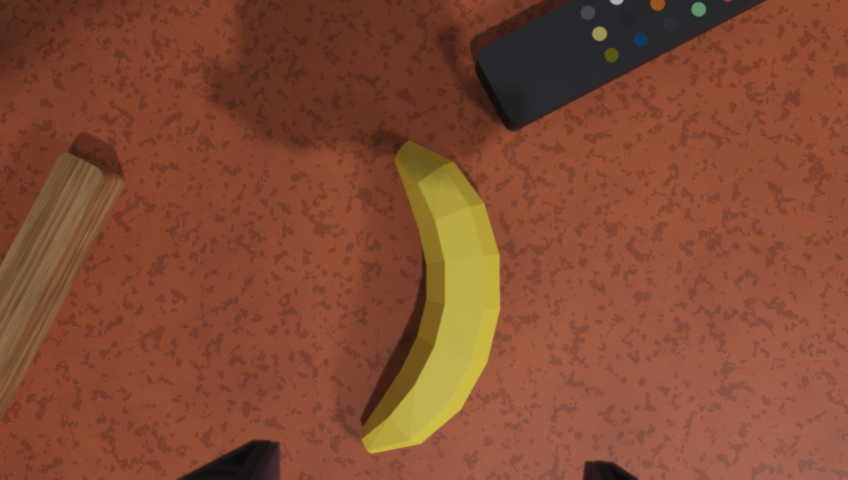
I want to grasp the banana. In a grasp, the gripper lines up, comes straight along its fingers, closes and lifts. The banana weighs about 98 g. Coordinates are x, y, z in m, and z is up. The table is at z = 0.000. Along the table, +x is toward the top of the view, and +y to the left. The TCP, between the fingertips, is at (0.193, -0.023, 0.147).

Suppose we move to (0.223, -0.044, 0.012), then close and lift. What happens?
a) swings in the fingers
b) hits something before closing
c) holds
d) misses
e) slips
c

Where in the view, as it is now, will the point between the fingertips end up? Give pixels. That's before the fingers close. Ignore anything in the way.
(479, 308)

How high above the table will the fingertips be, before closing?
0.012 m
